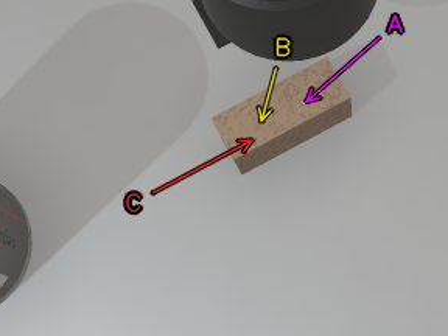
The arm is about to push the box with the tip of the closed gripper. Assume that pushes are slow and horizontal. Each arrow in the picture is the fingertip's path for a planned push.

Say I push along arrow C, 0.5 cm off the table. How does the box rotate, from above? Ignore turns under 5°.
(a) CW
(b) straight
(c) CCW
b
